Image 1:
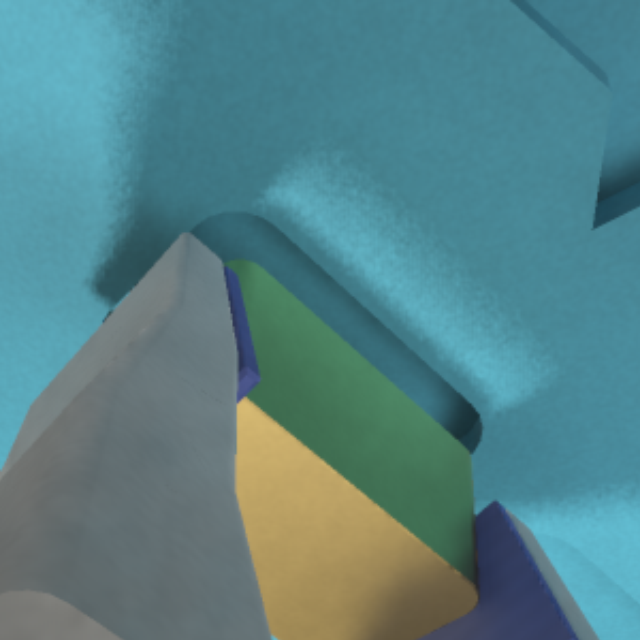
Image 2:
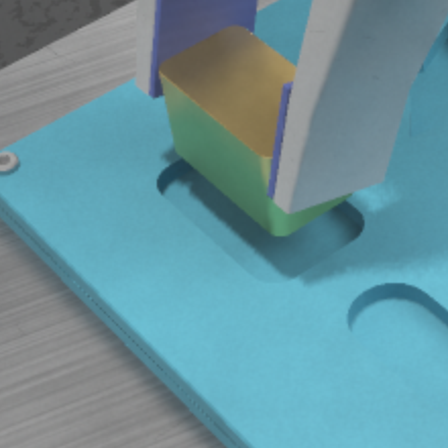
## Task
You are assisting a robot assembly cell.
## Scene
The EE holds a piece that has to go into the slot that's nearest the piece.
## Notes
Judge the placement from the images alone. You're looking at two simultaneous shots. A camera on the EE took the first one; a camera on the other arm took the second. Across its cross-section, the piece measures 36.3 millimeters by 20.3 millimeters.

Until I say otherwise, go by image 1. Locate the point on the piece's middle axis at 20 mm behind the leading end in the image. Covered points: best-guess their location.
(281, 542)

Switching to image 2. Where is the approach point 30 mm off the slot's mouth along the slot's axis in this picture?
(241, 86)

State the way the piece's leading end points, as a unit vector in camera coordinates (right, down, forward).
[0.04, 0.64, 0.77]

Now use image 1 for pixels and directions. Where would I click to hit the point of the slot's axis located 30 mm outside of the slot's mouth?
(263, 575)

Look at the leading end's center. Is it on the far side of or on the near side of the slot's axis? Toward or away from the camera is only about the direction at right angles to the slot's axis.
near side

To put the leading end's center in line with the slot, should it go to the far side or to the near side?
far side

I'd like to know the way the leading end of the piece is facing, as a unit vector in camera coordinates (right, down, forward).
[0.18, -0.68, 0.71]

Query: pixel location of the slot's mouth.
(290, 387)

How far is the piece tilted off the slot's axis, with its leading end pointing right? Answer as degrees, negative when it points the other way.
0

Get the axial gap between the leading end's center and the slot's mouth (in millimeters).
7 mm

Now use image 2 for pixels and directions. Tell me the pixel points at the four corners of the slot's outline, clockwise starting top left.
(144, 179), (247, 120), (377, 225), (271, 293)

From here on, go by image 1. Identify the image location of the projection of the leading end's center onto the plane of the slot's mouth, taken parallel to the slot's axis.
(303, 373)

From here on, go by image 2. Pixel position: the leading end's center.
(263, 168)

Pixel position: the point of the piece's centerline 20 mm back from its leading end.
(251, 90)

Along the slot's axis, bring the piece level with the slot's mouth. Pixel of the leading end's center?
(267, 195)

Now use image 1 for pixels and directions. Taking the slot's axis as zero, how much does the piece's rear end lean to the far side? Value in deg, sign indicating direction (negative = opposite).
0

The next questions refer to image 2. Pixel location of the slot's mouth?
(258, 202)

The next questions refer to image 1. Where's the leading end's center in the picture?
(298, 413)

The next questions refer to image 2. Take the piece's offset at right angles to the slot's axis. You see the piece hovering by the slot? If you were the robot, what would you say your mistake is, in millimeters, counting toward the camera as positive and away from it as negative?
-2 mm

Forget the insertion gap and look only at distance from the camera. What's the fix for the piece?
Move it toward the camera.

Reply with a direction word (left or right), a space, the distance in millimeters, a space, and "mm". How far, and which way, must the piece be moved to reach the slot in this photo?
left 2 mm
